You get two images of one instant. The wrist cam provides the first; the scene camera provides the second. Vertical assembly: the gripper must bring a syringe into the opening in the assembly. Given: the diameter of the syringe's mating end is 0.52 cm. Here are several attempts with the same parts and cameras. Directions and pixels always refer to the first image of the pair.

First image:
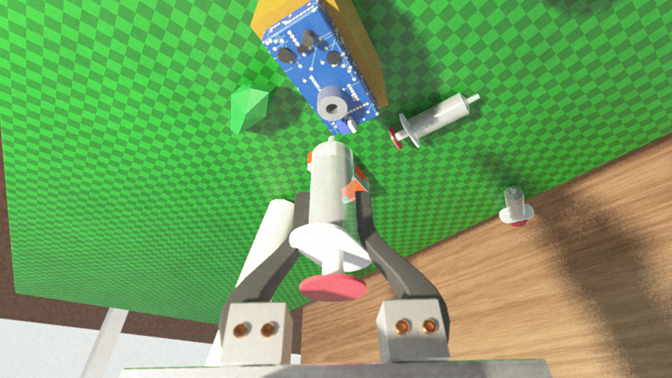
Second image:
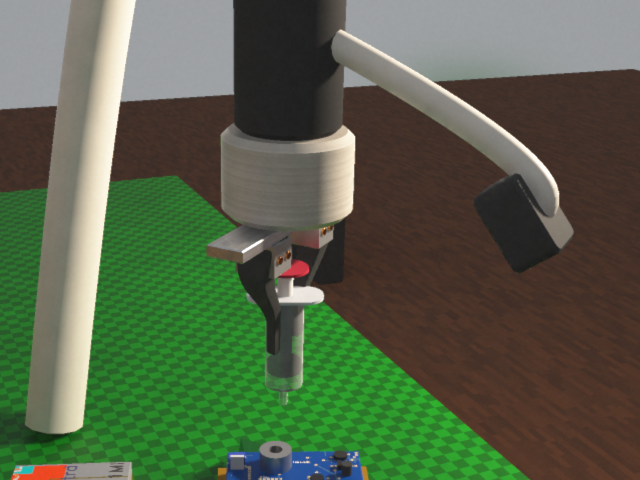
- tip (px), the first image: (332, 138)
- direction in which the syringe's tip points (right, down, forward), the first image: [-0.01, -0.79, 0.61]
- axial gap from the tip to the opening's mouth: 29.7 mm

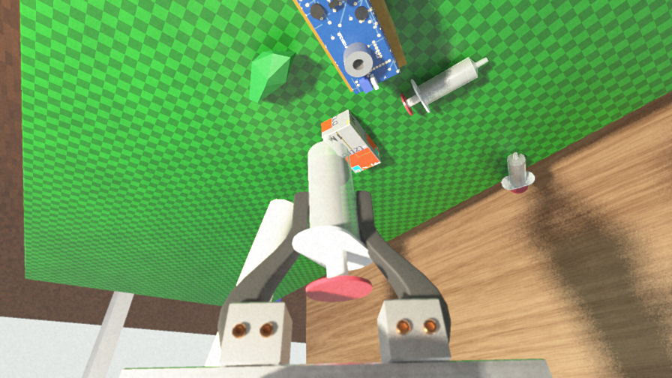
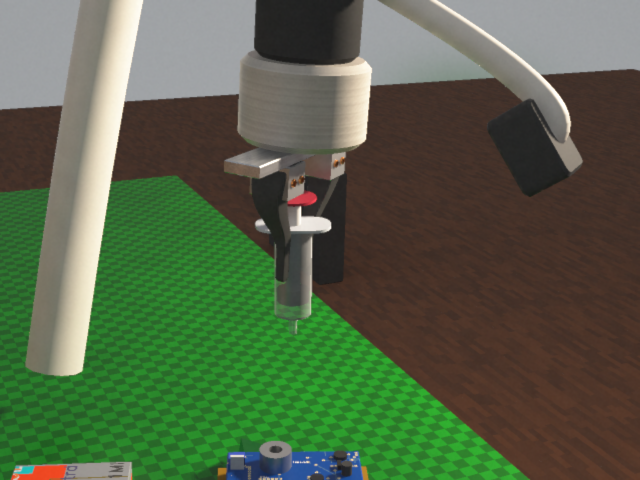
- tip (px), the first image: (327, 137)
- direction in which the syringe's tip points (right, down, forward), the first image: [-0.07, -0.80, 0.59]
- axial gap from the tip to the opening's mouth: 61.2 mm

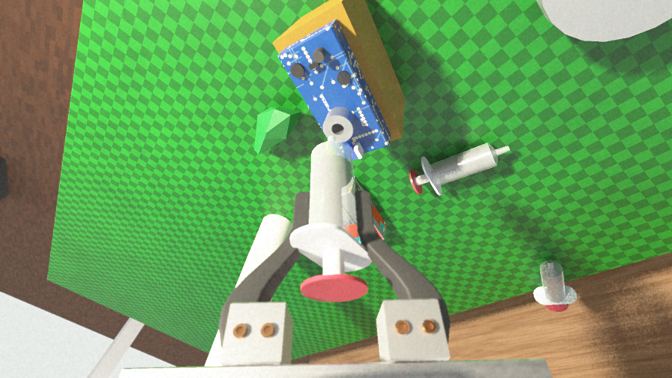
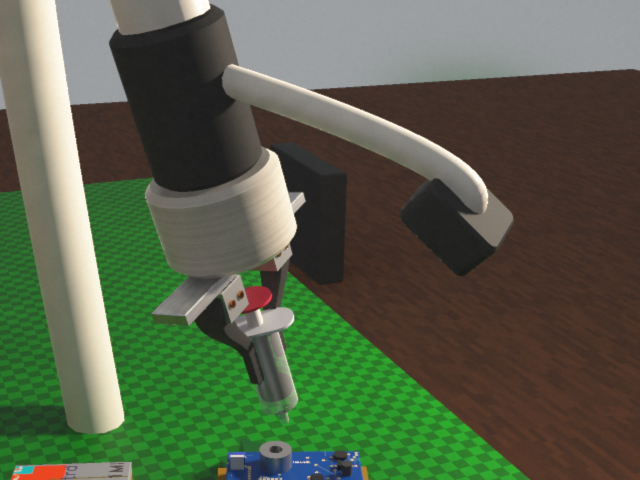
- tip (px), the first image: (331, 138)
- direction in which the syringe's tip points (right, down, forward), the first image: [-0.02, -0.79, 0.61]
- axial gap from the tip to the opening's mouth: 19.6 mm

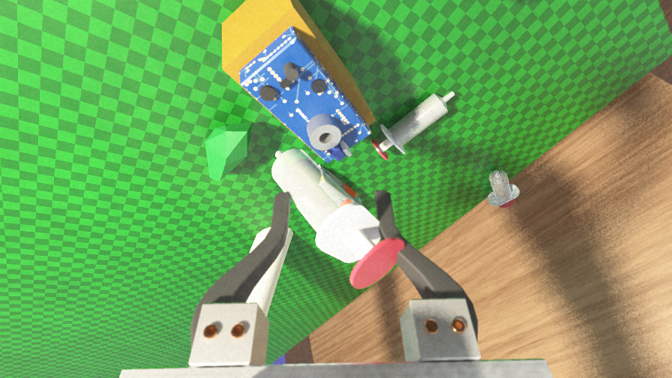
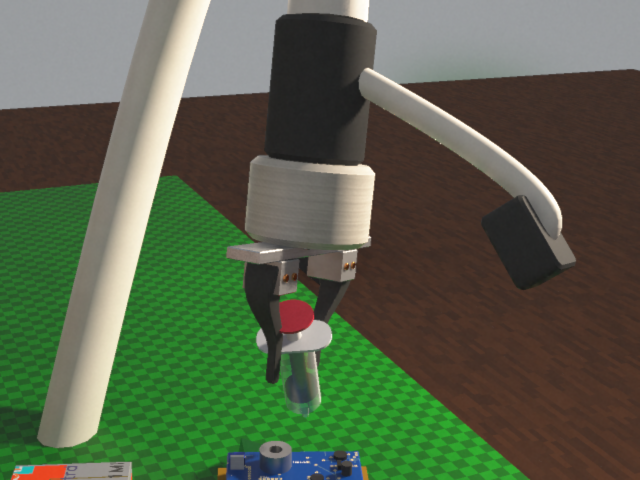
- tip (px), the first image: (279, 153)
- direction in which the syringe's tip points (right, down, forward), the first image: [-0.57, -0.57, 0.59]
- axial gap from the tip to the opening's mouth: 9.7 mm

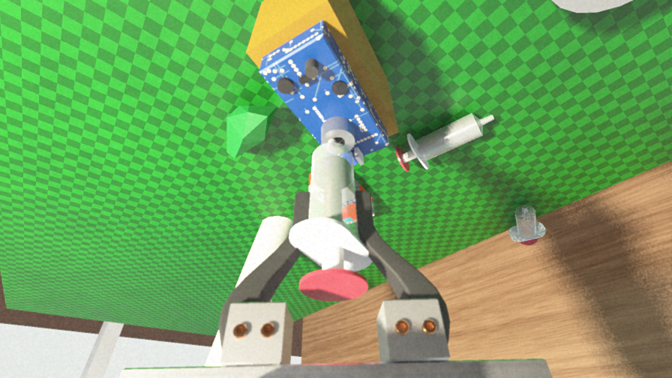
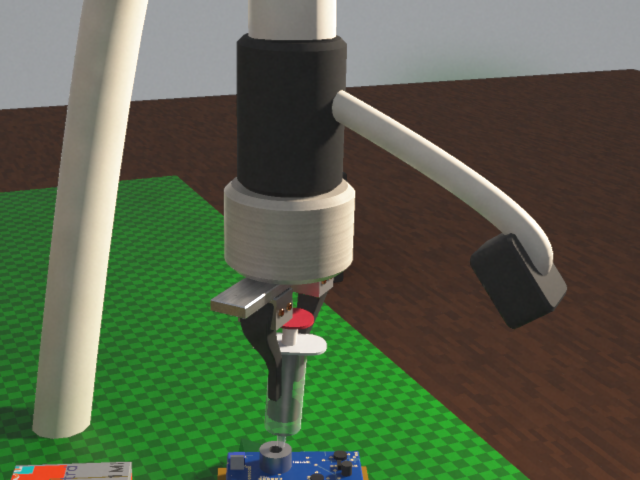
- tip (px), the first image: (332, 141)
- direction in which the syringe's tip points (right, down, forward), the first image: [-0.01, -0.75, 0.66]
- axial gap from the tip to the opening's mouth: 1.3 mm

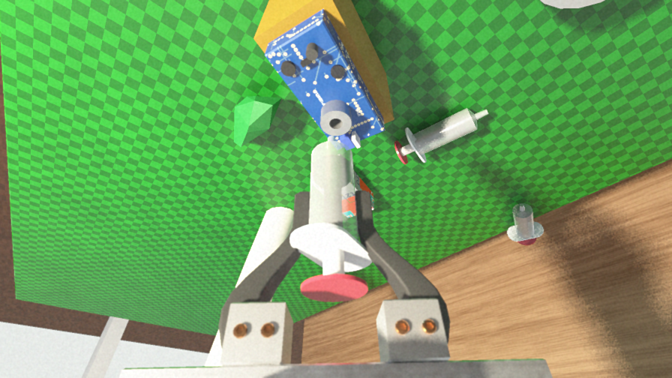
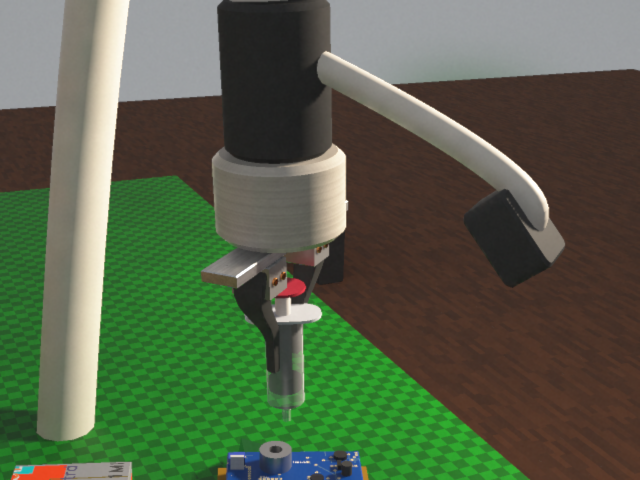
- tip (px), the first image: (331, 138)
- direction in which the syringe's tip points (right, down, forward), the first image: [-0.02, -0.79, 0.61]
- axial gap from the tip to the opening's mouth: 19.1 mm
